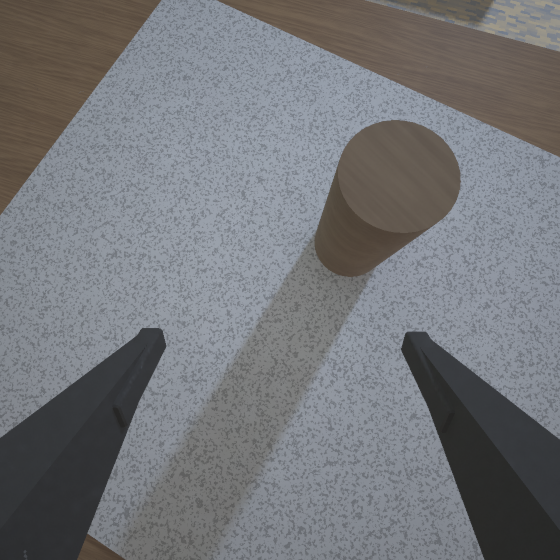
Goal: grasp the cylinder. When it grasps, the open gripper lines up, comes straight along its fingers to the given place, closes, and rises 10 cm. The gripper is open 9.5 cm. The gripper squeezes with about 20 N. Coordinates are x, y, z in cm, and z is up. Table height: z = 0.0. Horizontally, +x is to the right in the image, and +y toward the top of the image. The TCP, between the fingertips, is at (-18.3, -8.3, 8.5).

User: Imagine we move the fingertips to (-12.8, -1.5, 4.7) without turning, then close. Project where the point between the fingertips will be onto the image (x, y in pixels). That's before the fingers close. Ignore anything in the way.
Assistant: (381, 214)

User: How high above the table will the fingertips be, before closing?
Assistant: 4.7 cm

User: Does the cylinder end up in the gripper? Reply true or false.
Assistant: true

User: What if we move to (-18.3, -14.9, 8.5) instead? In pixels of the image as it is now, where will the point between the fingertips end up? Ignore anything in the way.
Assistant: (283, 524)

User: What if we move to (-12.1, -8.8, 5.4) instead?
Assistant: (407, 347)

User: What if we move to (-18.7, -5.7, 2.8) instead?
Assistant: (277, 293)

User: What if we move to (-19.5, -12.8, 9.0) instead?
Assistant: (249, 467)
